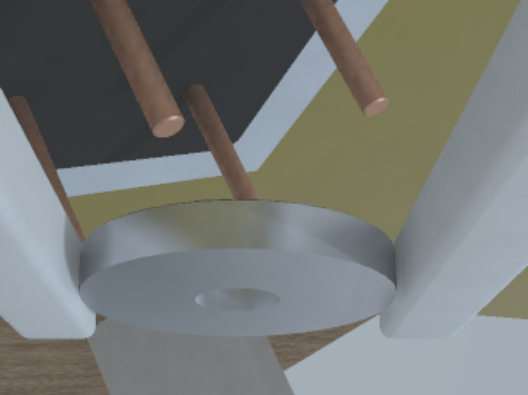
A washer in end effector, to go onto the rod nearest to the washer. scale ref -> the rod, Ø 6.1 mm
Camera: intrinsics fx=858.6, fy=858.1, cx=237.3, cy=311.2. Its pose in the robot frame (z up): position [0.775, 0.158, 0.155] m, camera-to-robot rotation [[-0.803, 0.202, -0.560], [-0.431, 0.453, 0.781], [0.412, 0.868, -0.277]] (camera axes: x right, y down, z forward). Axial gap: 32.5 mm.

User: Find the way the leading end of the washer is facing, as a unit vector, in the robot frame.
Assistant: [-0.34, -0.24, -0.91]
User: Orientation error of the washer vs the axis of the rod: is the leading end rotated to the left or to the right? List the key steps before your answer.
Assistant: Leading end at (237, 257)
10 mm back along its center line: (237, 321)
If it were straight, that would be at (265, 315)
The difference has a component of 27.8 px to the left
At about 6.73 px/mm, that's 27.8 / 6.73 = 4.1 mm
Its back end leans asin(4.1 / 10) = 24° that way, so its leading end points to the right
=> right
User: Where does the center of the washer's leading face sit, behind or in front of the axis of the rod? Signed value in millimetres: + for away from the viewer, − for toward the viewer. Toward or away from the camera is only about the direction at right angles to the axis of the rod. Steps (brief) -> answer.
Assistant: Leading end at (237, 257), rod at (169, 128)
Gap along the axis ≈ 32.5 mm
Pushed straight on, it lands at (155, 87)
Its miss has a component of 43.1 px toward the viewer
Scale that way ≈ 3.04 px/mm
Offset = 43.1 / 3.04 = 14.2 mm
=> -14.2
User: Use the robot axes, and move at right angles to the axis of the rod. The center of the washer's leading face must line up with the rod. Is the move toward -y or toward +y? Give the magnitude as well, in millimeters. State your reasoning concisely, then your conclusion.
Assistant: Move to the right ≈ -0.9 mm, along [-0.80, -0.60, 0.00]
Move away from the viewer ≈ 14.2 mm, along [-0.60, 0.80, 0.00]
y: -0.9 × -0.6 + 14.2 × 0.8 = 11.9 mm
=> 11.9 mm +y
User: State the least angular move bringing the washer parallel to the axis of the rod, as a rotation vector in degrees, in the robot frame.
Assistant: [14, -20, 0]
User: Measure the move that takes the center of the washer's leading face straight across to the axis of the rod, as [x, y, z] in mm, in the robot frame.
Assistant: [-7.9, 11.8, 0.0]
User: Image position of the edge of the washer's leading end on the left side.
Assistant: (89, 264)
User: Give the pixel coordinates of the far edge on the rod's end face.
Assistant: (173, 135)
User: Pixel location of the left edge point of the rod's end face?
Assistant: (154, 135)
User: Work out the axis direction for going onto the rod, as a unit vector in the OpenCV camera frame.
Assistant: [-0.41, -0.87, 0.28]
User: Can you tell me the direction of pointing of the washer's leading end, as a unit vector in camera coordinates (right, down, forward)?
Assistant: [0.00, -0.97, 0.26]
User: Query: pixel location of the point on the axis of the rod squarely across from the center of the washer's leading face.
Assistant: (245, 285)
